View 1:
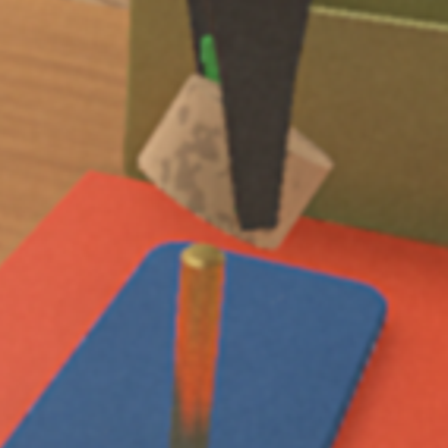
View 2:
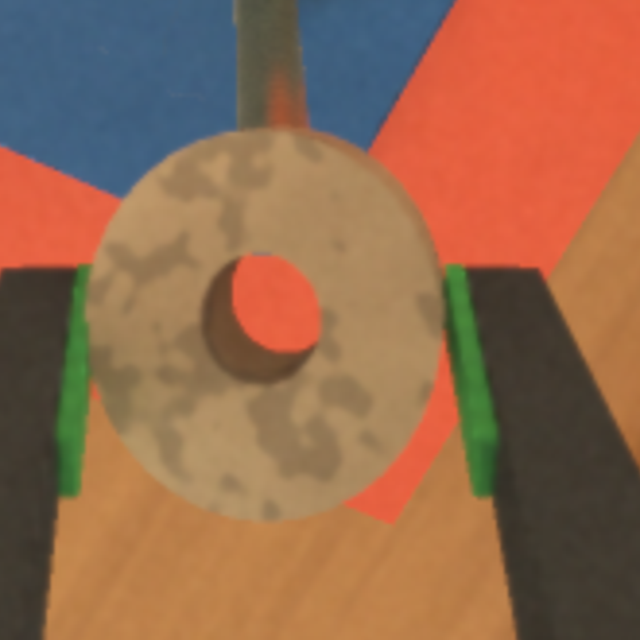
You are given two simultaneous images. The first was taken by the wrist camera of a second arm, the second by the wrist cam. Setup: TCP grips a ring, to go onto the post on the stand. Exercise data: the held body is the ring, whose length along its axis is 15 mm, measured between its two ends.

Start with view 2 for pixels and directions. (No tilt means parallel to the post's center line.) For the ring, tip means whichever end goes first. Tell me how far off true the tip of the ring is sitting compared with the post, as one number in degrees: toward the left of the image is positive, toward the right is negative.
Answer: -7°

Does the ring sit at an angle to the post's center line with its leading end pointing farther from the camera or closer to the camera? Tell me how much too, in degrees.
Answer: Farther, 31°

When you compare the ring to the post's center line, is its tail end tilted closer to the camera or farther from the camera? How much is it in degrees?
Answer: Closer, 31°

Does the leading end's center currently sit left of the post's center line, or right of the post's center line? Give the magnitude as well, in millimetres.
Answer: Right, 0.2 mm

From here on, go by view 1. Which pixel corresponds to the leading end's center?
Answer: (207, 202)

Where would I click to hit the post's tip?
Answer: (203, 251)

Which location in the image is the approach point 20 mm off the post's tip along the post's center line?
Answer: (213, 133)

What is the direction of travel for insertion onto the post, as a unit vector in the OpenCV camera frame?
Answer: [-0.03, 0.88, 0.48]

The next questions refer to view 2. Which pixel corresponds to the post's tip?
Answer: (278, 224)

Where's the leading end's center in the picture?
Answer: (284, 293)

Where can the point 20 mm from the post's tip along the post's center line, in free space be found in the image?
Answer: (288, 401)

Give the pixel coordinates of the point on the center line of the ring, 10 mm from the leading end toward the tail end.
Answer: (268, 310)

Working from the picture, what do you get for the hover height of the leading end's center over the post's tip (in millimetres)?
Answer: 8.6 mm

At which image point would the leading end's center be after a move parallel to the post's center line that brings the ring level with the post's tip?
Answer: (280, 224)

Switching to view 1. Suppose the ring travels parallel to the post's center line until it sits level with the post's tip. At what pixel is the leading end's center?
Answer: (204, 252)

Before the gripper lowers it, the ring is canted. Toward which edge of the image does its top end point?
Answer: Right
